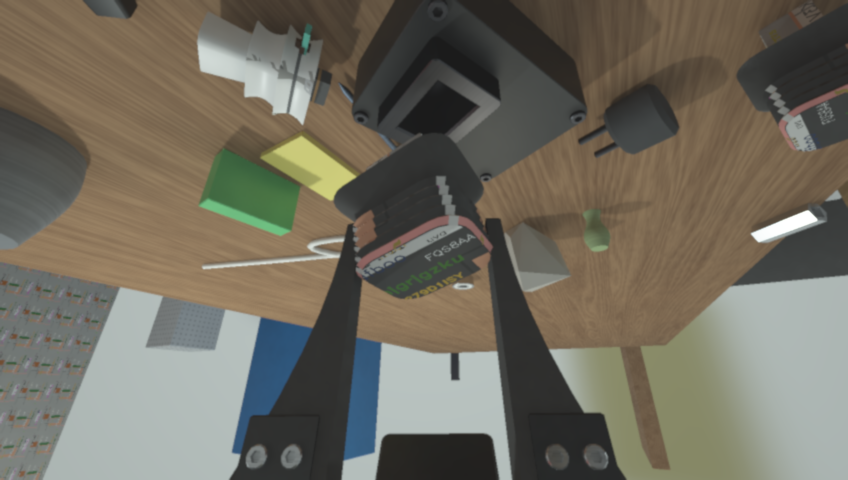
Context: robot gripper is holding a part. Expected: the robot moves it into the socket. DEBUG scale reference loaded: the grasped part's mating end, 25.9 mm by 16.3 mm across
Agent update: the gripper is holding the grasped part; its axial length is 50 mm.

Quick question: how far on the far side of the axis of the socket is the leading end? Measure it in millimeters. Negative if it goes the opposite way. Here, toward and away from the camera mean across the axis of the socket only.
1.7

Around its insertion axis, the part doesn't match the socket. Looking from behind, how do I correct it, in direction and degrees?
Counter-clockwise by 25°

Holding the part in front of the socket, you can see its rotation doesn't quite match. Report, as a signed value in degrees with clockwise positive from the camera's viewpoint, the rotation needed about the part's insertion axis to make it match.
-25 degrees

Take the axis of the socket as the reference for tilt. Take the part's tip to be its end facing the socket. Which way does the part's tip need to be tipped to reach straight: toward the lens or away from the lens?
Toward the lens, by 13°.

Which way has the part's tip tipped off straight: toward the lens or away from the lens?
Away from the lens, by 13°.

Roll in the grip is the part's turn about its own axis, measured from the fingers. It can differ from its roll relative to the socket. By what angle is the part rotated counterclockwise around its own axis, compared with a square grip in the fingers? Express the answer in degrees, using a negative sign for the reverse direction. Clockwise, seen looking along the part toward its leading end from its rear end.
28

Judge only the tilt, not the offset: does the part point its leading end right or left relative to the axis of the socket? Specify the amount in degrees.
left, 11 degrees

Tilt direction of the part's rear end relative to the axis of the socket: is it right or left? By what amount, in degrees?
right, 11 degrees

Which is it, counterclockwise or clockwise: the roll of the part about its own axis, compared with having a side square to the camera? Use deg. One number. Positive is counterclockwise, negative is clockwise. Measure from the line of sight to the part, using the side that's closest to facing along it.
24
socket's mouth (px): (435,118)
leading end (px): (403,162)
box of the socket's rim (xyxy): [397, 82, 477, 146]
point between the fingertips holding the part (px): (423,226)
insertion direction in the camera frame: [0.01, -0.91, 0.41]
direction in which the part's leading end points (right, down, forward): [-0.19, -0.78, 0.59]
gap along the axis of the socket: 22.4 mm
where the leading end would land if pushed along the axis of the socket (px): (405,120)
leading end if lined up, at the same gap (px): (435,161)
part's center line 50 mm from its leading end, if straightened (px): (398,283)
